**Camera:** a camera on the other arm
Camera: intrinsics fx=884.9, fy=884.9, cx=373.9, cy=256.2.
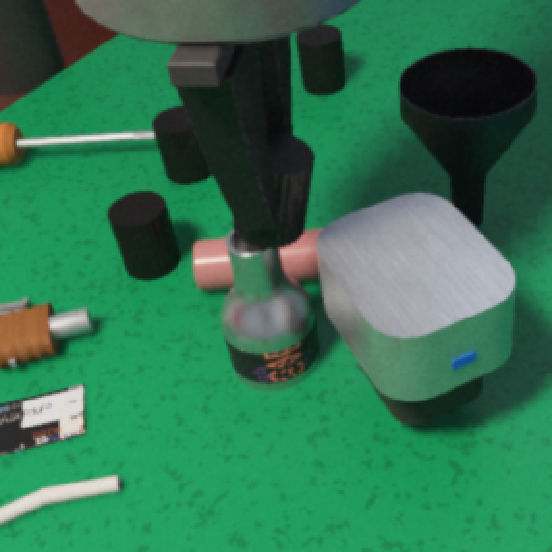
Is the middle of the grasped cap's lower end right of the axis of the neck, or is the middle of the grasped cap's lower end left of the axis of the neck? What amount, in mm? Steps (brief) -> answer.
Leading end at (268, 225), neck at (250, 237)
Gap along the axis ≈ 2.7 mm
Pushed straight on, it lands at (269, 232)
Its miss has a component of 19.7 px right
Scale that way ≈ 3.26 px/mm
Offset = 19.7 / 3.26 = 6.0 mm
Answer: Right, 6.0 mm
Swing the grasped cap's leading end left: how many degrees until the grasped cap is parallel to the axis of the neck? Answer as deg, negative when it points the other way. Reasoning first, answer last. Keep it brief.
Leading end at (268, 225)
20 mm back along its center line: (274, 172)
If it were straight, that would be at (258, 173)
The difference has a component of 15.8 px right
At about 3.43 px/mm, that's 15.8 / 3.43 = 4.6 mm
Its top leans asin(4.6 / 20) = 13° that way, so its leading end points left
Answer: -13
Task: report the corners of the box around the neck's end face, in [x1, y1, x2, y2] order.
[225, 221, 276, 254]
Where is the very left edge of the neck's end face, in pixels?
(224, 242)
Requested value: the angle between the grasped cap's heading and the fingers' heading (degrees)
12°
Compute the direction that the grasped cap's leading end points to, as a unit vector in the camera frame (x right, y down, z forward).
[-0.16, 0.76, 0.63]
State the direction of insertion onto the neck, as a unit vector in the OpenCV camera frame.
[0.07, 0.75, 0.66]
